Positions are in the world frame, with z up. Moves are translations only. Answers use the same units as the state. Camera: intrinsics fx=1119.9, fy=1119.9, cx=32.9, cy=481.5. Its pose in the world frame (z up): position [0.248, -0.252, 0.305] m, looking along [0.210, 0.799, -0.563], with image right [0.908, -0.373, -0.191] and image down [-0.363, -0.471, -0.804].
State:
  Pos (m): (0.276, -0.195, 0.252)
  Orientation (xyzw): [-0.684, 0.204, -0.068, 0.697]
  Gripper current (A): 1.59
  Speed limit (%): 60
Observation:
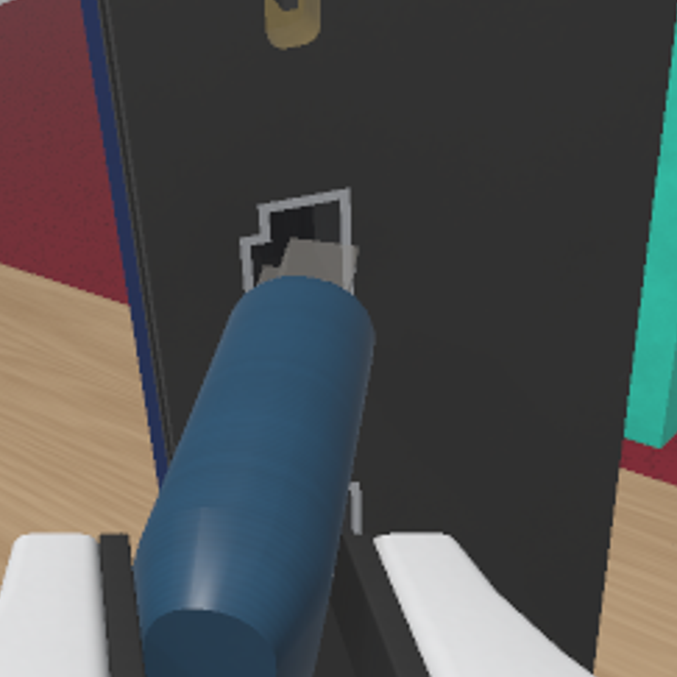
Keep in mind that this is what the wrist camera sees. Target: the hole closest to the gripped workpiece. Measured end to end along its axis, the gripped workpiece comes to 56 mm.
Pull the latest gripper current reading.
1.59 A
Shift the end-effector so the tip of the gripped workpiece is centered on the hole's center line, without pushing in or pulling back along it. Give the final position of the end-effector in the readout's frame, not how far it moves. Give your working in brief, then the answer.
Now at (0.276, -0.195, 0.252)
Move by (0.001, 0.000, 0.000)
x: 0.276 + 0.001 = 0.277
y: -0.195 + 0.000 = -0.195
z: 0.252 + 0.000 = 0.252
Answer: (0.277, -0.195, 0.252)
